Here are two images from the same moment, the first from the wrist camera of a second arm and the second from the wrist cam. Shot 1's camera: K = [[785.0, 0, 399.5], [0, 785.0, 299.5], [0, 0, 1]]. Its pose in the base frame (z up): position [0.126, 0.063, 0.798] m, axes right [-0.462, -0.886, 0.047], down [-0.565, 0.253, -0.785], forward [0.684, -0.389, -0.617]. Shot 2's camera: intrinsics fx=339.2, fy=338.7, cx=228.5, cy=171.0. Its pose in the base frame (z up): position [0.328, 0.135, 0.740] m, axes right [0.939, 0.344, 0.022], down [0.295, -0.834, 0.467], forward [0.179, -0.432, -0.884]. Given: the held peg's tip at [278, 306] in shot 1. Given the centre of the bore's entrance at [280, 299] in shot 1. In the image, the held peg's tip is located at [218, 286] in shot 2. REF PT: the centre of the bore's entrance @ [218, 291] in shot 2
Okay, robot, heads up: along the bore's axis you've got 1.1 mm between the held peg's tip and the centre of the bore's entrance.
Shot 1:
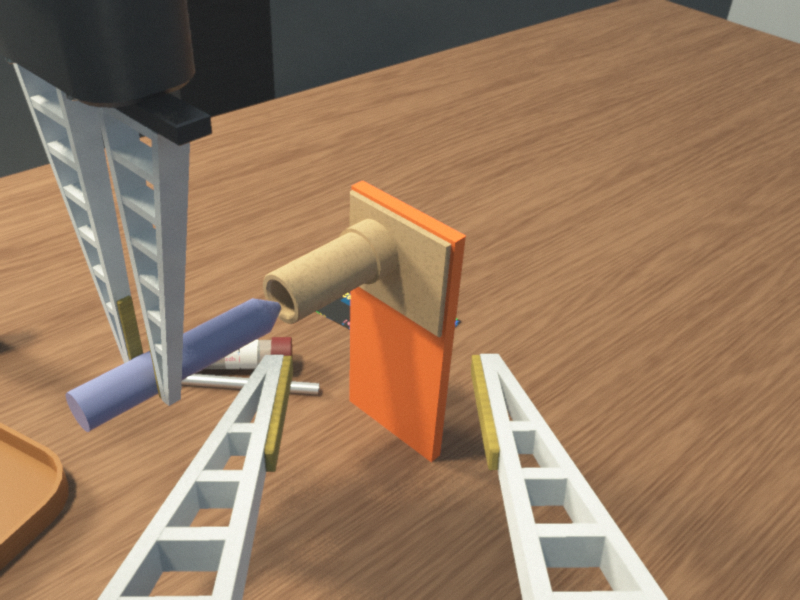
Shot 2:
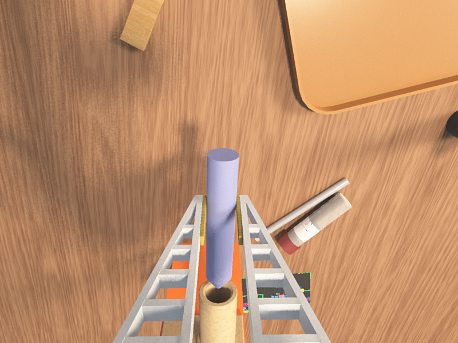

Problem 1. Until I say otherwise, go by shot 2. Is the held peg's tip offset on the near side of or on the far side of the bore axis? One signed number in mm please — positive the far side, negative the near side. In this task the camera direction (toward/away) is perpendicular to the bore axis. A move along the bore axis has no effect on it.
+3.3

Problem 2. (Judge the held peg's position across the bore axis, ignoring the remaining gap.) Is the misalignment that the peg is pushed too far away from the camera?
Yes

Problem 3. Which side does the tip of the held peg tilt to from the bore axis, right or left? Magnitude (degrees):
1.3° left

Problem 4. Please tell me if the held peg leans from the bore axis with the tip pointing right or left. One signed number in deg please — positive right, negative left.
-1.3
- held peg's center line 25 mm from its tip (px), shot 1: [230, 331]
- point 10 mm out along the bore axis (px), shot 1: [261, 309]
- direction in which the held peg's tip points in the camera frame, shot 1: [0.70, -0.41, 0.58]
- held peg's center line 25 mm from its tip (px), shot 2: [219, 255]
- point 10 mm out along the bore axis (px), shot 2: [218, 279]
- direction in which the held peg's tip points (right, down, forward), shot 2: [-0.04, 0.88, 0.46]
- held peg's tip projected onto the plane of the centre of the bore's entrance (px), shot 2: [218, 287]
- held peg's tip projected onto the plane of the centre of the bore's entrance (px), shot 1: [280, 305]

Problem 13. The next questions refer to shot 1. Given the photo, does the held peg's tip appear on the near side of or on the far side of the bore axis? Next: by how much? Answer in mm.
2.3 mm to the far side

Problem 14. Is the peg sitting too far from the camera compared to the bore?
Yes
